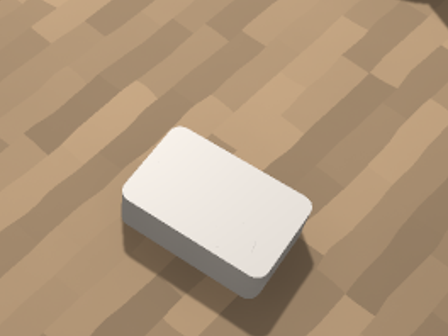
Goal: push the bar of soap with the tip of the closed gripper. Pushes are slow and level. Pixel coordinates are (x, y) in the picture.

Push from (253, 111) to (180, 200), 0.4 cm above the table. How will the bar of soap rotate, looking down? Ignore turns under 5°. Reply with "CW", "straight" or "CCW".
CCW
